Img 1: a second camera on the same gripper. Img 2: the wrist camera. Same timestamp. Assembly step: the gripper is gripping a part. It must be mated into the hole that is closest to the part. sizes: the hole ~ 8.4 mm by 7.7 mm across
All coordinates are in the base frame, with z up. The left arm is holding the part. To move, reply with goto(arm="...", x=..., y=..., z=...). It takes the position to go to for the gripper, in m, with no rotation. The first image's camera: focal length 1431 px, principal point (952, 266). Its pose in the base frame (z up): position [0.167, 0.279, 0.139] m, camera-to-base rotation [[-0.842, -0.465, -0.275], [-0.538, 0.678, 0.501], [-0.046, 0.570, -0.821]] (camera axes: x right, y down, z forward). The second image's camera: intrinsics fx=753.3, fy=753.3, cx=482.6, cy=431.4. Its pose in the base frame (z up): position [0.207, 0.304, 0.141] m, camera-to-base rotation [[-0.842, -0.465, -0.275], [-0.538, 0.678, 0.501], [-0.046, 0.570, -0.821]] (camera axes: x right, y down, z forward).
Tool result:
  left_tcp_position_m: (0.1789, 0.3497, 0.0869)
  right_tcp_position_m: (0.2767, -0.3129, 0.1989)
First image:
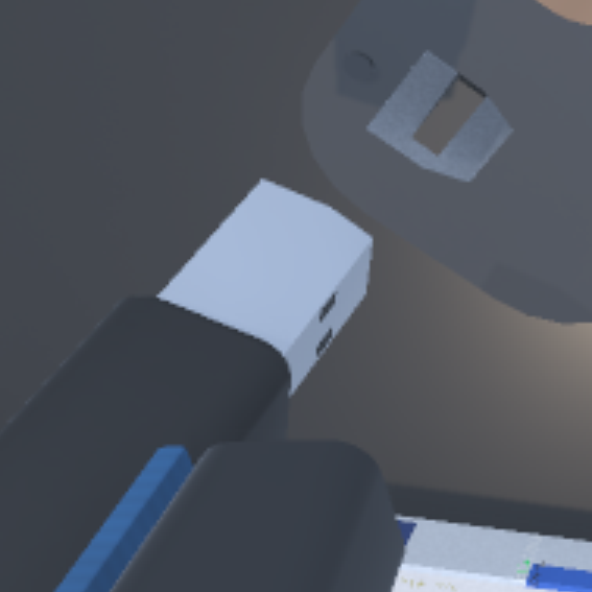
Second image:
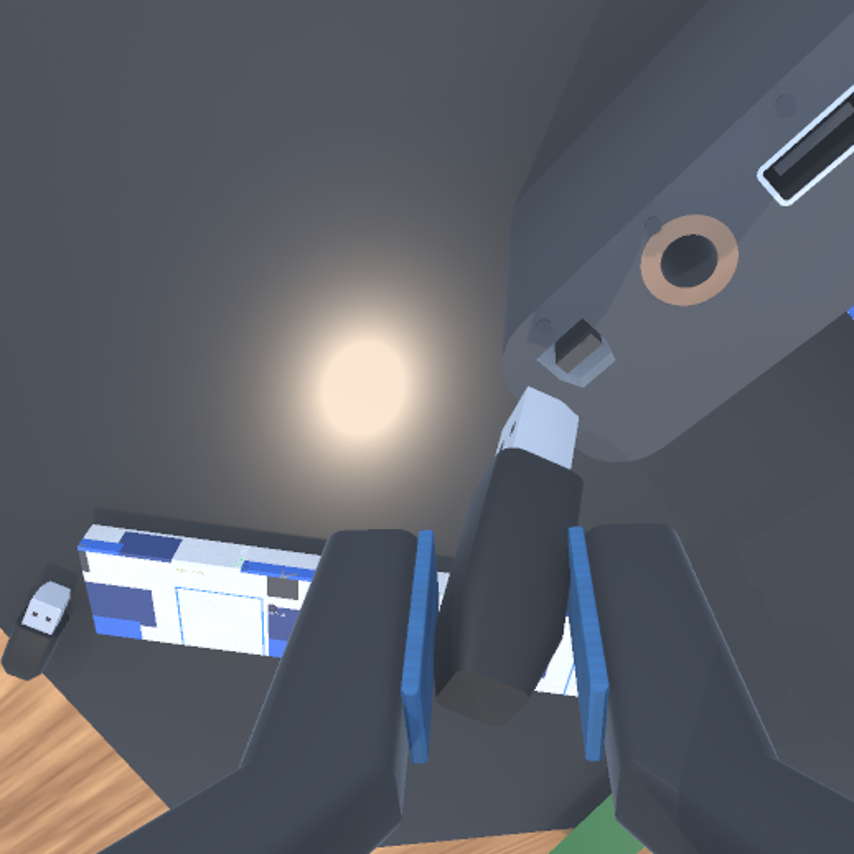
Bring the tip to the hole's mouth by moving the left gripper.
goto(arm="left", x=0.1761, y=0.3449, z=0.0757)
